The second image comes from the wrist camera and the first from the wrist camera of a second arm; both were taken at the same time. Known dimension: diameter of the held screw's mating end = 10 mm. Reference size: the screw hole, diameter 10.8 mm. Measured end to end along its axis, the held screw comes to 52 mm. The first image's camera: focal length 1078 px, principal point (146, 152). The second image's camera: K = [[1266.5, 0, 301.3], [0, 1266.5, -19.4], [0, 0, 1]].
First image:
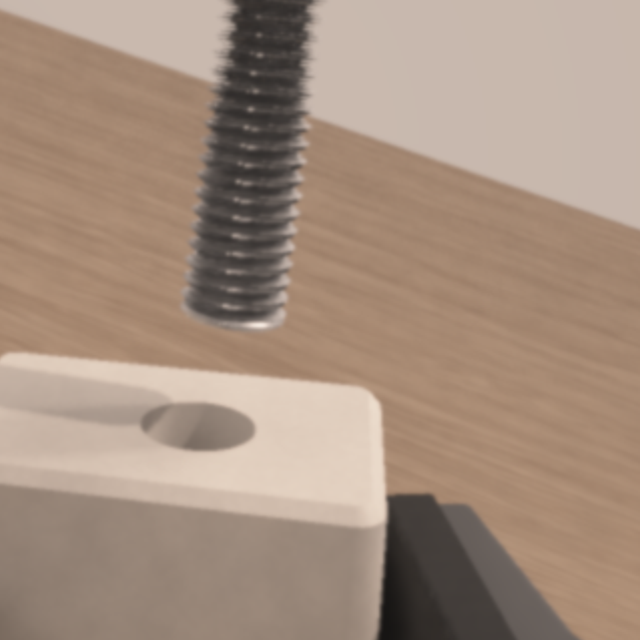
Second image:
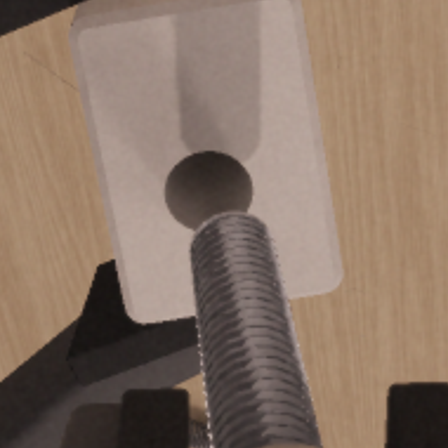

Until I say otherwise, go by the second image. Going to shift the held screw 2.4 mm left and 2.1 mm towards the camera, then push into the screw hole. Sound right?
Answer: Not yet. Swing the held screw's back end 4 degrees left and 4 degrees towards the camera, pivoting on its tip. Then make that move, and guide it straight in.
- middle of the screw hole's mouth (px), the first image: (198, 425)
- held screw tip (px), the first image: (231, 316)
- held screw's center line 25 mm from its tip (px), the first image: (267, 48)
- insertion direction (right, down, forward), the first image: [-0.03, 0.98, 0.18]
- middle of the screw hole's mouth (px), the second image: (208, 192)
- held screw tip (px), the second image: (231, 246)
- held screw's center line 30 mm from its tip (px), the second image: (261, 420)
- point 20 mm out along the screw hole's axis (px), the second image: (210, 273)
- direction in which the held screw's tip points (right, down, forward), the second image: [-0.14, -0.34, 0.93]
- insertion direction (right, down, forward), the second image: [-0.08, -0.27, 0.96]
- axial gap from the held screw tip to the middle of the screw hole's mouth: 10.1 mm
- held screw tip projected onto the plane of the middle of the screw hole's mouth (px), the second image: (229, 207)
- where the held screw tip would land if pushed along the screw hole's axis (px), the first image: (226, 418)
